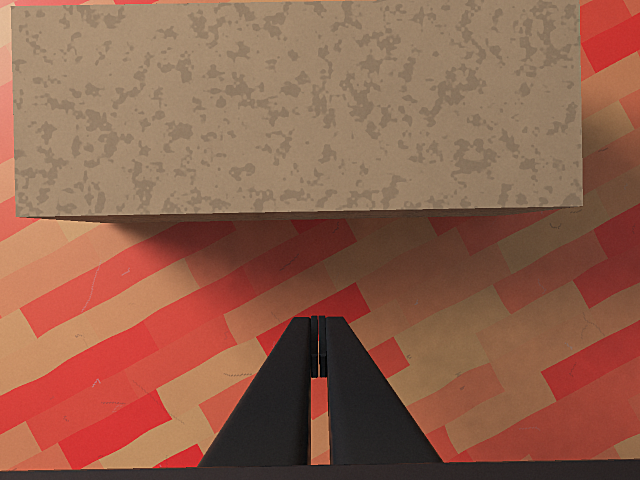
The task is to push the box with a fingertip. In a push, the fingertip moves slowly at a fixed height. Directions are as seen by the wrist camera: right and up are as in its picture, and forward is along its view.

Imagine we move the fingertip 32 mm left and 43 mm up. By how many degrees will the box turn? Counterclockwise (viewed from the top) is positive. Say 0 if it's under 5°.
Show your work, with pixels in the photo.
The push goes from [318, 325] to [195, 162].
In the photo, it goes mostly up.
The center of mass is at [301, 130]. Projected to the push's height, it's at [300, 119].
The push's line passes left of the center of mass.
Pushing up, left of the center of mass, turns it clockwise.
Answer: -14

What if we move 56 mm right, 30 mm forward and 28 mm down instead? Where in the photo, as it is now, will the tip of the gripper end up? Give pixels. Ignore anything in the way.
[487, 394]

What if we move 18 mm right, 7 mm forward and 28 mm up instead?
[384, 221]
